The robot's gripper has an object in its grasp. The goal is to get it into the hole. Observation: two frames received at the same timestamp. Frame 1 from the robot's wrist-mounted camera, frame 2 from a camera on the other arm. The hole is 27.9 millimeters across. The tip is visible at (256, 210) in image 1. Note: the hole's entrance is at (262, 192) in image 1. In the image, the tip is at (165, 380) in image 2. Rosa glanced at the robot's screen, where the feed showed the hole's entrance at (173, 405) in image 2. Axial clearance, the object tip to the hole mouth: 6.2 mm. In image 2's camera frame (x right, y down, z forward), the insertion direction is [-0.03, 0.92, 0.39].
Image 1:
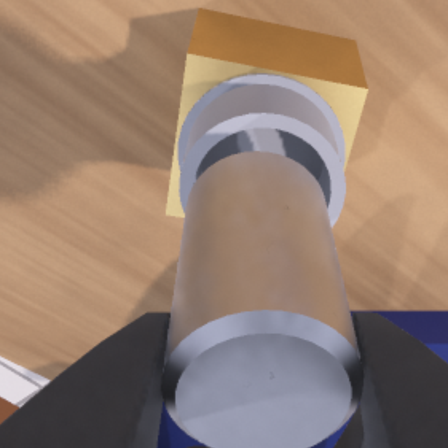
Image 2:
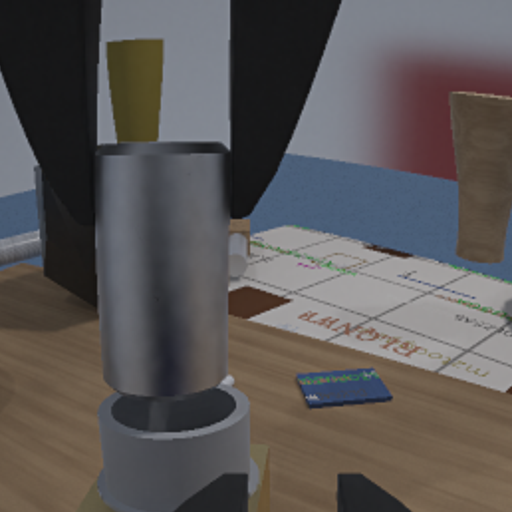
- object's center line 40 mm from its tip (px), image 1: (262, 348)
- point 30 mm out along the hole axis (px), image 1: (264, 276)
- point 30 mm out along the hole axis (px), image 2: (167, 270)
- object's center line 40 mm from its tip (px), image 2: (162, 192)
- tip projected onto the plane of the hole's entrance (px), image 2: (167, 407)
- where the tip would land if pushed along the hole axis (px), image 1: (256, 195)
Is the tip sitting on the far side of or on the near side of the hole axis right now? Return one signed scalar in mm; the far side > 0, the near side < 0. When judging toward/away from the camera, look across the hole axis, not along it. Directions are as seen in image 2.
-0.6
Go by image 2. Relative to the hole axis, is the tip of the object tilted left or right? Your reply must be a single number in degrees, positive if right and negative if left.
-0.9
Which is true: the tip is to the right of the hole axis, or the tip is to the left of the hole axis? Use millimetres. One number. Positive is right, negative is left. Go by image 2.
-1.3
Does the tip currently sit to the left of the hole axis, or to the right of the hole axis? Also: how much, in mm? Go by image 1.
left, 1.3 mm
